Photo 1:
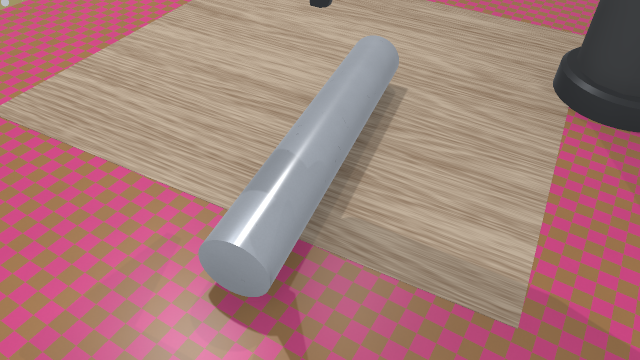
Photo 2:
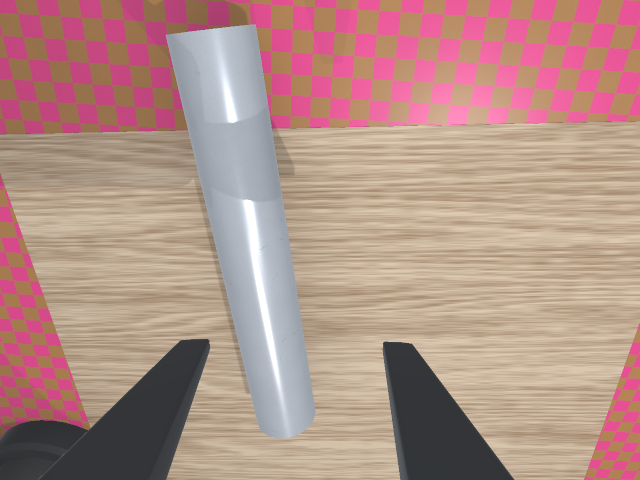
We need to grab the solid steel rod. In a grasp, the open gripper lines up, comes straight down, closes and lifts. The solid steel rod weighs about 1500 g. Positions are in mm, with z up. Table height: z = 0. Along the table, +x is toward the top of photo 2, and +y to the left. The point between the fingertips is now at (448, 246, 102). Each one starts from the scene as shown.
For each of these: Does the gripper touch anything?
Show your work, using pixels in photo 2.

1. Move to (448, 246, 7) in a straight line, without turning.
Path of the gripper's tip: (295, 345) to (310, 219)
Height above the table: 102 mm to 7 mm
After 68 mm, a finger hits the solid steel rod at (244, 247).
Answer: Yes

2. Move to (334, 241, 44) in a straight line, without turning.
Path of the gripper's tip: (295, 345) to (318, 443)
Height above the table: 102 mm to 44 mm
Nothing is in the way.
Answer: No

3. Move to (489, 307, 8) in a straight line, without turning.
Path of the gripper's tip: (295, 345) to (174, 135)
Height above the table: 102 mm to 8 mm
After 91 mm, a finger hits the solid steel rod at (258, 174).
Answer: Yes

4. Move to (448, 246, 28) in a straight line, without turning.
Path of the gripper's tip: (295, 345) to (307, 238)
Height above the table: 102 mm to 28 mm
After 67 mm, a finger hits the solid steel rod at (244, 247).
Answer: Yes
